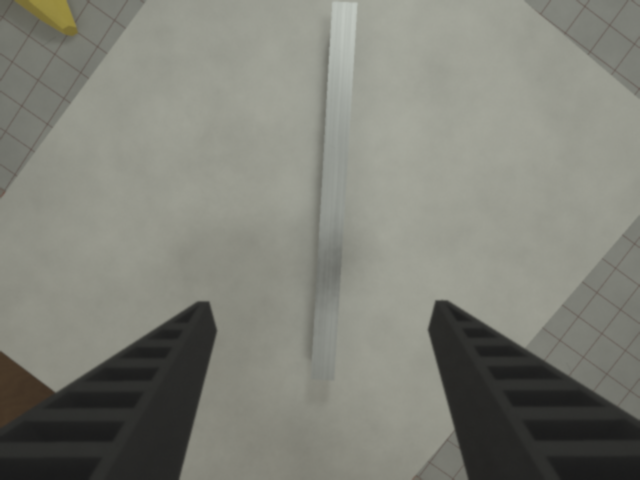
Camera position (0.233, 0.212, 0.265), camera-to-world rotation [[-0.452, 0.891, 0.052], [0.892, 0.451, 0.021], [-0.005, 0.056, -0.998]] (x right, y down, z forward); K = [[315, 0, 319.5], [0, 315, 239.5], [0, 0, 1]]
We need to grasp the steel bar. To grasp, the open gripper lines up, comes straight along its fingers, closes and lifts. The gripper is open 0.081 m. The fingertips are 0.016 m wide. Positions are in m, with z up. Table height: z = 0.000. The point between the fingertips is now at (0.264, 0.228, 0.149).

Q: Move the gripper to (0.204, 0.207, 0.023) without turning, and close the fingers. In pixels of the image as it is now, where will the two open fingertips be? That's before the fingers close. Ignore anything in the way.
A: (280, 185) and (386, 184)

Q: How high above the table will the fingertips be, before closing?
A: 0.023 m

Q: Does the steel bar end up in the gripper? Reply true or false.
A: true

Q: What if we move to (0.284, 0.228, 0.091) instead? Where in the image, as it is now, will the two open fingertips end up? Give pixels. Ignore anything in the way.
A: (233, 316) and (378, 315)

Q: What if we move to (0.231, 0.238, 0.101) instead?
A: (290, 240) and (446, 239)

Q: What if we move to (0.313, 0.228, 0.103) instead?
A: (203, 371) and (357, 370)

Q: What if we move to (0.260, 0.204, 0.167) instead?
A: (130, 287) and (387, 285)

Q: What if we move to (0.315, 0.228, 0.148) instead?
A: (157, 431) and (367, 431)

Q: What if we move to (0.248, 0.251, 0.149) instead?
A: (286, 306) and (505, 305)

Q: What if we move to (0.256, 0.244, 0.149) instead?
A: (262, 316) and (479, 315)

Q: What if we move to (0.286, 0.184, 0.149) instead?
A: (82, 314) and (298, 313)
